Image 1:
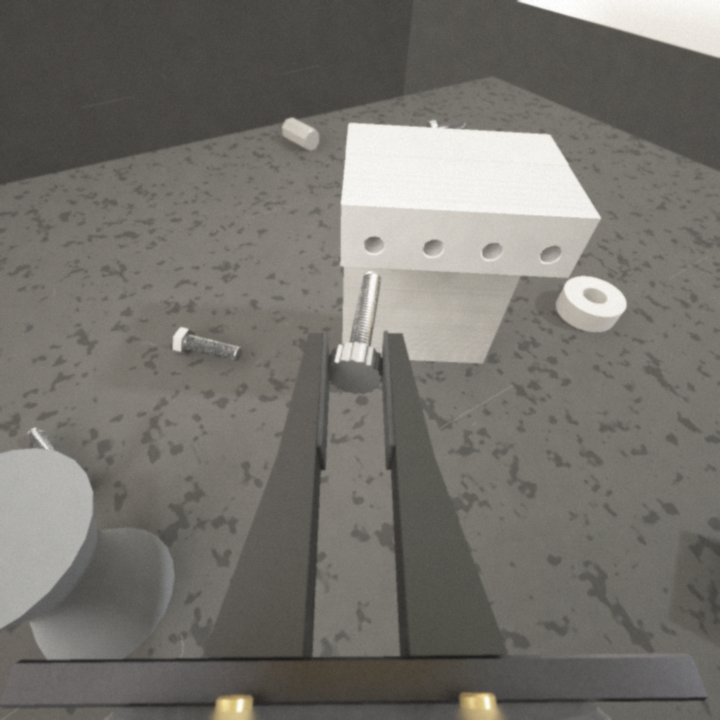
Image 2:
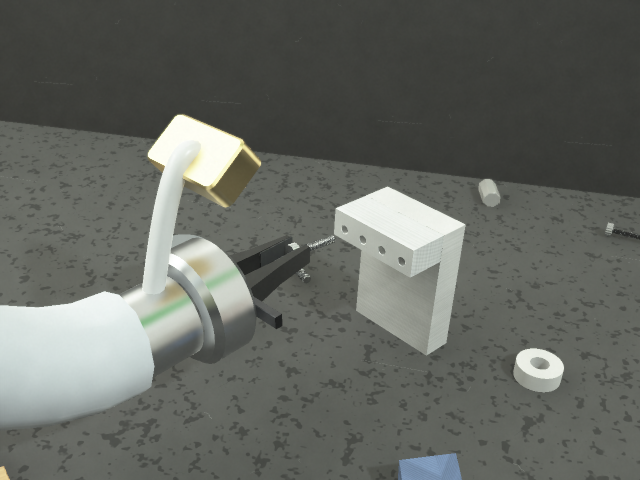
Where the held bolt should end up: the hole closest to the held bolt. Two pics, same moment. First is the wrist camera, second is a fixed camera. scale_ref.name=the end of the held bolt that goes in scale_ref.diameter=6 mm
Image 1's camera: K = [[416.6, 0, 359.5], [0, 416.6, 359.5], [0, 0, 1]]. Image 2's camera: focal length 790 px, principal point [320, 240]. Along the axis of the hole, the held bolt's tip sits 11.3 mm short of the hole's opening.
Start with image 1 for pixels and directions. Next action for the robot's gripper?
Swing the held bolt's back end 7° right, pivoting on its tip. Shift the held bolt 0.06 cm right and 0.41 cm towards the camera. Then push it straight in.

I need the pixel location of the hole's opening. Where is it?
[374, 245]

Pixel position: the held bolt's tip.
[372, 278]

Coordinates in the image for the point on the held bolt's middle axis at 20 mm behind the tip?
[363, 323]

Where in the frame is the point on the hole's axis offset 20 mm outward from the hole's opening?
[374, 286]

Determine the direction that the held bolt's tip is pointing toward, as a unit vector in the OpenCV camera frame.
[0.14, -0.76, 0.63]

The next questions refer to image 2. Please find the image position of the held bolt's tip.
[333, 239]

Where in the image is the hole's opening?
[344, 229]

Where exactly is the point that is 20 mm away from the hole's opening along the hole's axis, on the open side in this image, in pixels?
[325, 238]

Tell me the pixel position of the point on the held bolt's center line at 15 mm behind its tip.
[317, 244]

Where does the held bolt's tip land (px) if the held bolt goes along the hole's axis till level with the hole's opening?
[343, 234]

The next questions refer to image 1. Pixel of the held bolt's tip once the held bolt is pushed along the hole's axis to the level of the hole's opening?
[372, 256]
